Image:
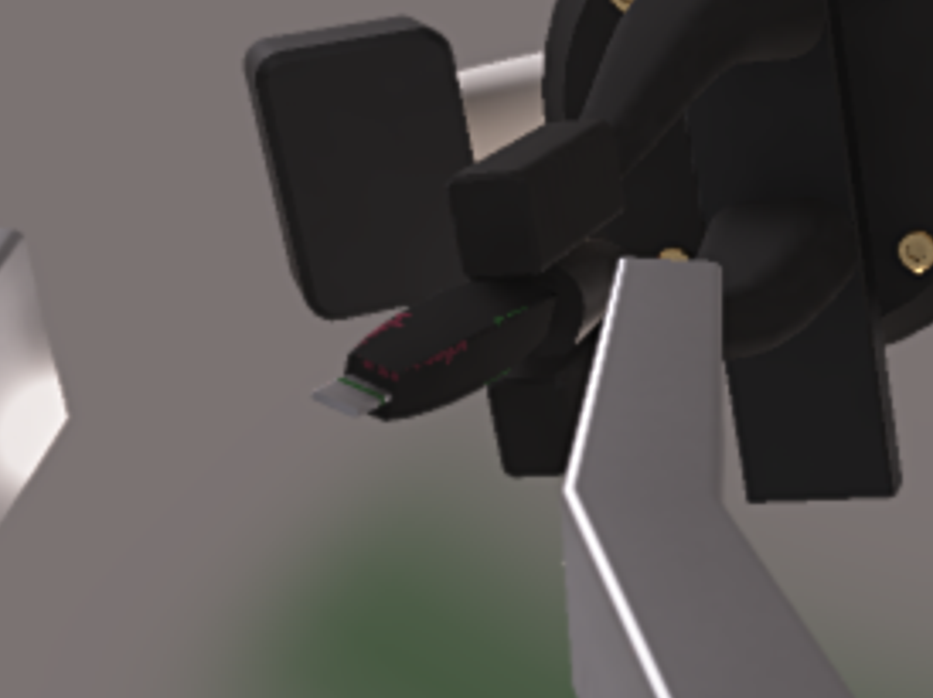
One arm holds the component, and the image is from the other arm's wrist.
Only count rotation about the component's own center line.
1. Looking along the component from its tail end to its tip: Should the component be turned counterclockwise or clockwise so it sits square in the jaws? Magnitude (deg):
25 degrees clockwise

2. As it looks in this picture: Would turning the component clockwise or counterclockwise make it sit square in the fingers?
Counterclockwise
